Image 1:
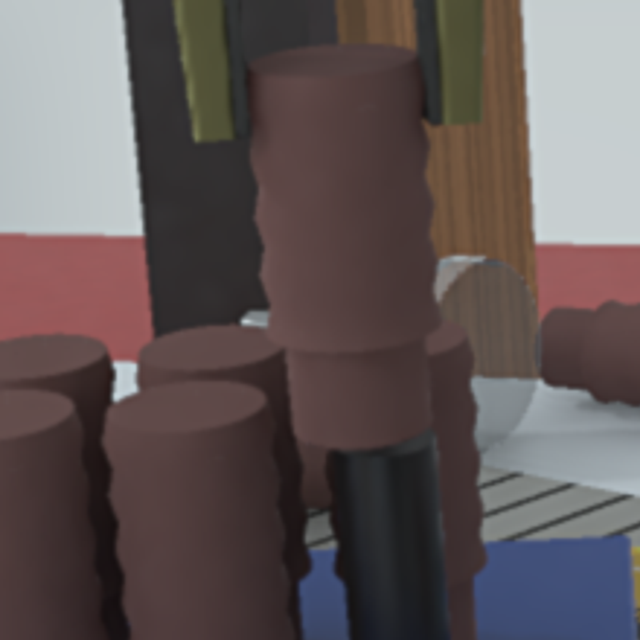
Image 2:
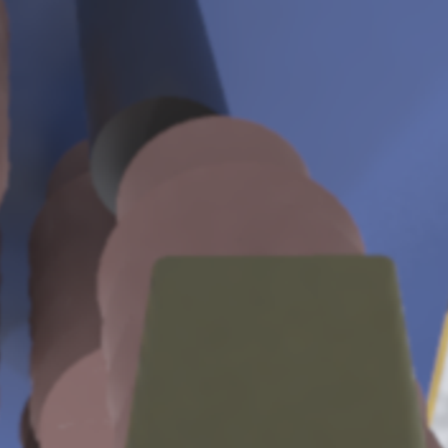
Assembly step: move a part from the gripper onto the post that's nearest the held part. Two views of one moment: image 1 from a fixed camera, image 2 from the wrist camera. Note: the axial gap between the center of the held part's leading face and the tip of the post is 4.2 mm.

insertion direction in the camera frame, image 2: [-0.14, -0.52, 0.84]
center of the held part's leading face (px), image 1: (363,426)
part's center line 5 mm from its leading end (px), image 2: (220,226)
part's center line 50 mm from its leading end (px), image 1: (337,118)
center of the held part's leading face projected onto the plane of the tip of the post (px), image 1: (365,451)
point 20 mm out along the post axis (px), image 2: (182,253)
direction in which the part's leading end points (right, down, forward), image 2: [-0.14, -0.52, 0.84]
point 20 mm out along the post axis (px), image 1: (374,321)
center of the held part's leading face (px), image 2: (215,204)
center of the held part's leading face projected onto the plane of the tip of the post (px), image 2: (211,187)

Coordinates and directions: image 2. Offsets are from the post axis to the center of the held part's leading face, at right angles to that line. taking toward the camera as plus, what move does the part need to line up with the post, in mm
+4.0 mm

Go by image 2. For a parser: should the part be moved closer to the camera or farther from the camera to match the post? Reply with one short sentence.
It should be moved closer to the camera.
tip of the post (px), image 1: (383,439)

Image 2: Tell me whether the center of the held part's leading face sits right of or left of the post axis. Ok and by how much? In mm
right, 4.5 mm

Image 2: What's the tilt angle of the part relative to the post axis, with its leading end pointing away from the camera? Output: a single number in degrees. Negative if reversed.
0
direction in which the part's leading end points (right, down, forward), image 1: [0.06, 0.94, 0.33]
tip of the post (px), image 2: (166,164)

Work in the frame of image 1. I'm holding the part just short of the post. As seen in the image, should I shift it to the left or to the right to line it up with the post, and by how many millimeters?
To the right, 3.2 mm

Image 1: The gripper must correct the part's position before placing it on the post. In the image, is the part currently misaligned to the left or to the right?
To the left
